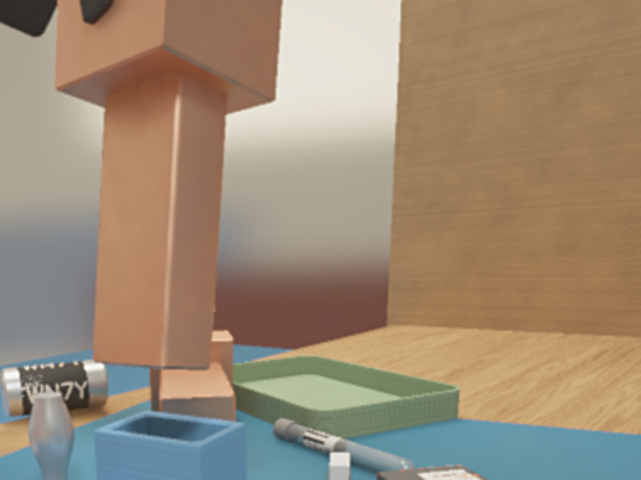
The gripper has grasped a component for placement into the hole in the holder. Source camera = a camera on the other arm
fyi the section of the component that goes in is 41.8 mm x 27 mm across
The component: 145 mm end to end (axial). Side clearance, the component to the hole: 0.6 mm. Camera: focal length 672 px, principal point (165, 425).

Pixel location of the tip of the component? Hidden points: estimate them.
(150, 367)
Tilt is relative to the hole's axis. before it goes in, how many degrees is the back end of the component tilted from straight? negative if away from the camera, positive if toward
-9°
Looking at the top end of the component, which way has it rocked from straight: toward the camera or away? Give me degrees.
Away from the camera, 9°
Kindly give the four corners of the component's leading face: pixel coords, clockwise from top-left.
(93, 363), (139, 365), (208, 370), (162, 369)
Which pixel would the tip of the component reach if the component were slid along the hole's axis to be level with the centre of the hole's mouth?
(153, 432)
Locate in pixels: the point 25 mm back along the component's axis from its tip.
(153, 302)
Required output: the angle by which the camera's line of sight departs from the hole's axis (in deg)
75°
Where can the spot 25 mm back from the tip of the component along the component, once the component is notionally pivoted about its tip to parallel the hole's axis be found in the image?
(147, 302)
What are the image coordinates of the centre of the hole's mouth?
(169, 426)
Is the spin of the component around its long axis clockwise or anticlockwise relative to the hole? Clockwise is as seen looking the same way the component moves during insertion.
clockwise
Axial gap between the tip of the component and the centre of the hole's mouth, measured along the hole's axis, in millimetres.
26.6 mm
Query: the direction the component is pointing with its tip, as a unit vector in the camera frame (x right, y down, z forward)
[-0.06, 0.99, 0.11]
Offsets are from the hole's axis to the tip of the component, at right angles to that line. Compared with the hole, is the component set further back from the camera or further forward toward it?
Further forward
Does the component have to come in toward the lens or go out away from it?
out
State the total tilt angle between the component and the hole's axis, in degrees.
10°
